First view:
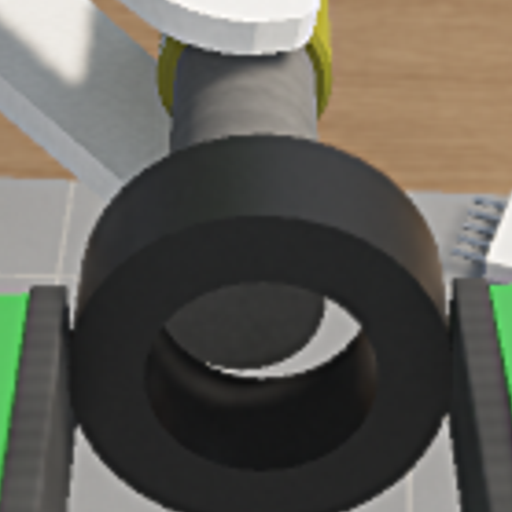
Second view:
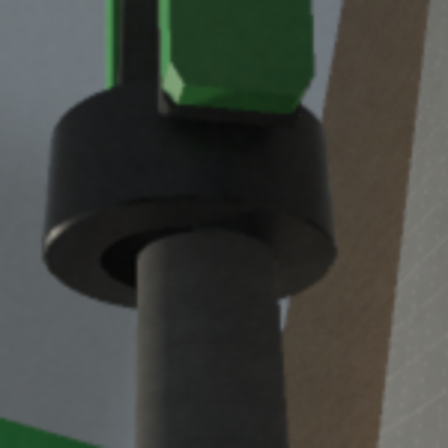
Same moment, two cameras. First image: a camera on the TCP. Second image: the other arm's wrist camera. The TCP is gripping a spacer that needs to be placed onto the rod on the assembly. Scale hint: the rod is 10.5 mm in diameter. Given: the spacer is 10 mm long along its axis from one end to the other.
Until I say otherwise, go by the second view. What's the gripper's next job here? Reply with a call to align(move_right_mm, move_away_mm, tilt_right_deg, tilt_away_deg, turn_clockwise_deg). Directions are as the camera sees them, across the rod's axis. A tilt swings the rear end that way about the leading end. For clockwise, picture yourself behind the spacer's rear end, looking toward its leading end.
align(1.4, -1.1, 0, 1, 0)
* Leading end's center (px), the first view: (263, 289)
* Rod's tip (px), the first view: (242, 302)
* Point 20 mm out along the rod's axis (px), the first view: (239, 498)
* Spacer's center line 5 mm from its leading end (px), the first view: (262, 333)
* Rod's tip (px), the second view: (207, 260)
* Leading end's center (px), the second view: (189, 263)
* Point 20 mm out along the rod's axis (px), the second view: (202, 44)
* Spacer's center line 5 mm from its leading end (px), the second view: (188, 203)
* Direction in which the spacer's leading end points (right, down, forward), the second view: [0.00, 0.82, -0.58]
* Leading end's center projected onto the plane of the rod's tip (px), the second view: (189, 266)
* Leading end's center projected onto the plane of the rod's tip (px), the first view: (263, 286)
